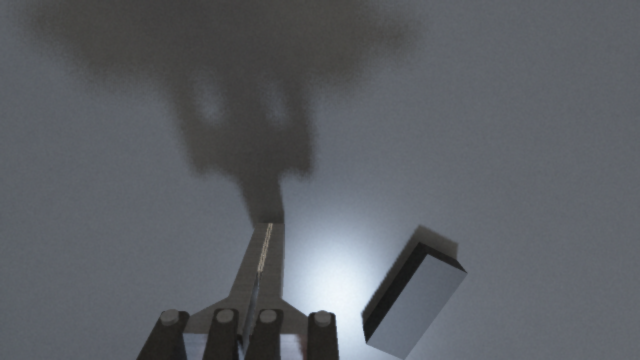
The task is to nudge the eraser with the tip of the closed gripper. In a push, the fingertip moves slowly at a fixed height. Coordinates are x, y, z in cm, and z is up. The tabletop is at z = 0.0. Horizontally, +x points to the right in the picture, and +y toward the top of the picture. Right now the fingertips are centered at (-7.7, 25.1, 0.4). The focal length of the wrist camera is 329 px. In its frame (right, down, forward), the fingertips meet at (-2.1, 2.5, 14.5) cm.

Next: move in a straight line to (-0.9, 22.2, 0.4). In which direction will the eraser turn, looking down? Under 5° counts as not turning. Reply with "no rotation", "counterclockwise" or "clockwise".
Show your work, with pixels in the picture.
The push goes from (271, 237) to (418, 291).
In the picture, it goes mostly right.
The center of mass is at (411, 301).
The push's line passes above the center of mass.
Pushing right, above the center of mass, turns it clockwise.
Answer: clockwise

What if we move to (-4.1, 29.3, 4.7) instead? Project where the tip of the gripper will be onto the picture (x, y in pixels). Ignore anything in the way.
(376, 168)
